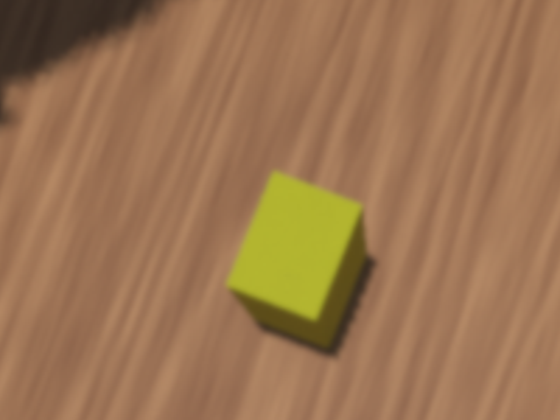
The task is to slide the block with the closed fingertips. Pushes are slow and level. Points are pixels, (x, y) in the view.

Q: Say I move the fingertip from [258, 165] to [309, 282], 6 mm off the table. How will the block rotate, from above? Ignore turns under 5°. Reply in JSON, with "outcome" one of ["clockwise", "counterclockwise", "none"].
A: {"outcome": "clockwise"}
